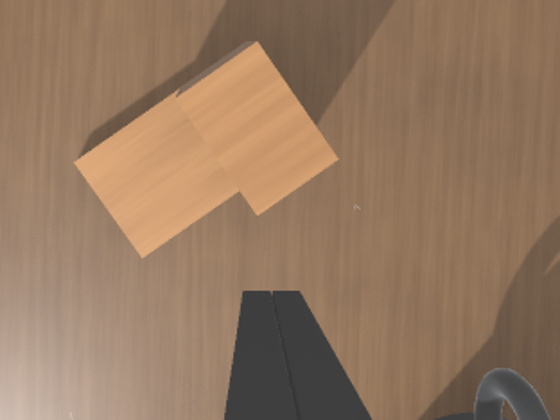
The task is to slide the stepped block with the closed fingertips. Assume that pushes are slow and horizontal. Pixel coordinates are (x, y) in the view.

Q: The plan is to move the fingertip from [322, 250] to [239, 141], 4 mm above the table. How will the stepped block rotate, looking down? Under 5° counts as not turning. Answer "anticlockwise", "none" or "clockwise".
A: none
